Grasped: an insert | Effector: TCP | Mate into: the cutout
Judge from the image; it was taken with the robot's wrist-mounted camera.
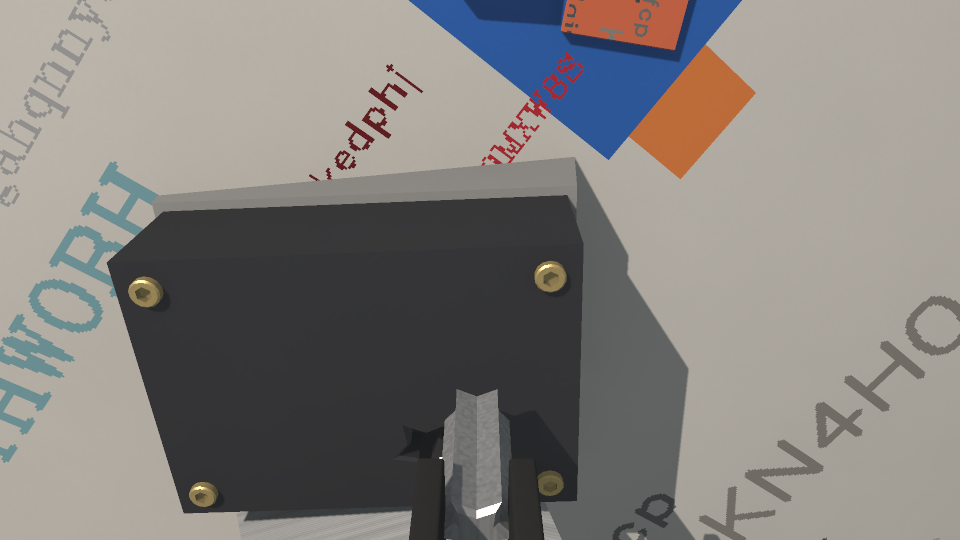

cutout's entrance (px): [427, 448]
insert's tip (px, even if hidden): [477, 409]
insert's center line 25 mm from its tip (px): [476, 523]
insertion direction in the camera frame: [0.00, -0.43, 0.90]
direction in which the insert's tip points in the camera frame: [0.00, -0.43, 0.90]

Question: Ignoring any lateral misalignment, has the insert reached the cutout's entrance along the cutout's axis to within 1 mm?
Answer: no
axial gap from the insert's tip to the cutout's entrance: 9 mm
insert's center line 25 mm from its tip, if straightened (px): [476, 523]
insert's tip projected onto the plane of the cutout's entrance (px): [477, 379]
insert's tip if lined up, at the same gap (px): [424, 481]

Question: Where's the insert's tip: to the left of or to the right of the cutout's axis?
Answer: right

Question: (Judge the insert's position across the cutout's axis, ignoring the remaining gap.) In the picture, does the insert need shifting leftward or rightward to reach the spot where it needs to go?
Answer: It needs shifting leftward.

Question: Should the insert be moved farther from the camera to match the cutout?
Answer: Yes

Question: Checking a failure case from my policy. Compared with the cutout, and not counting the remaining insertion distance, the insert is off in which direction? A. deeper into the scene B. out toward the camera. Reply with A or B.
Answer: B

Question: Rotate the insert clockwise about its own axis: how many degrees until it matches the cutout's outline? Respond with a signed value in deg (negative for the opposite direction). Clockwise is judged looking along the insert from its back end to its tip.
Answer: -2.5
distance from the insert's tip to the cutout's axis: 19 mm
